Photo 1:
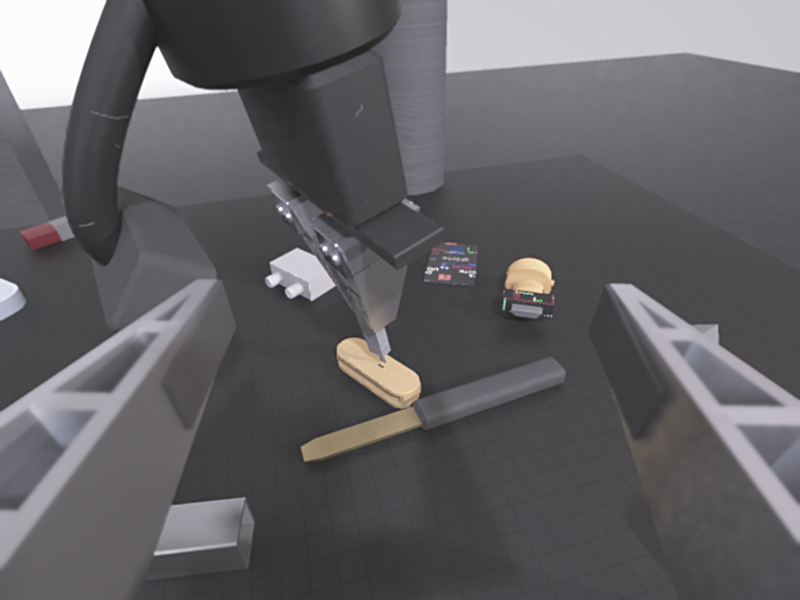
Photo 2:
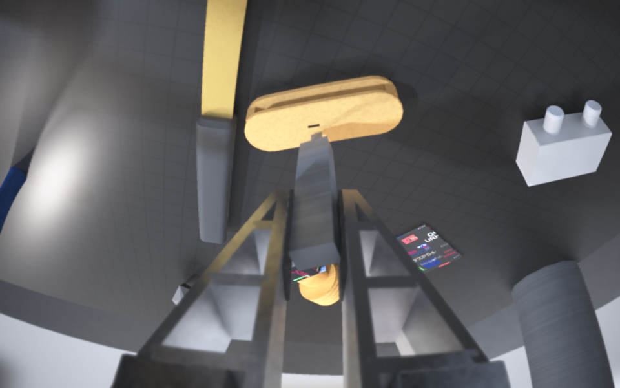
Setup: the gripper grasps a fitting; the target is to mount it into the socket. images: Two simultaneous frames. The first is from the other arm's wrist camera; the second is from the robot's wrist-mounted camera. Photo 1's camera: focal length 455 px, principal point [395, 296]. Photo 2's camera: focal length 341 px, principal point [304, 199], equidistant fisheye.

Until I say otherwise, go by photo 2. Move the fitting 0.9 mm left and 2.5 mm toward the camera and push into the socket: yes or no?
No. Tilt the fitting's tail end 12° away from the camera, pivoting on its leading end. Roll it 7° clockwise, as seen from its tail end. Then make that move, and slide it straight in.
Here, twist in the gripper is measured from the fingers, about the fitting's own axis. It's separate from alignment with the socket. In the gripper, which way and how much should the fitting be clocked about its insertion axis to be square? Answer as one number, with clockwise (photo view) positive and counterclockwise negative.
19°
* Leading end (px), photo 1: [383, 361]
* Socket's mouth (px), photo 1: [380, 366]
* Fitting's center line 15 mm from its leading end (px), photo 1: [378, 344]
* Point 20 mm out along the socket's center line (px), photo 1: [379, 339]
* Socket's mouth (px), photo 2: [313, 126]
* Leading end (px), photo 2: [316, 134]
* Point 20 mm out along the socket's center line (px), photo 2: [315, 165]
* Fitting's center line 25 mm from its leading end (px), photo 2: [316, 173]
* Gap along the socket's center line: 1.6 mm
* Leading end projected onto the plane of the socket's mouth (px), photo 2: [316, 131]
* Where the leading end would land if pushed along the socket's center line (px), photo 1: [383, 363]
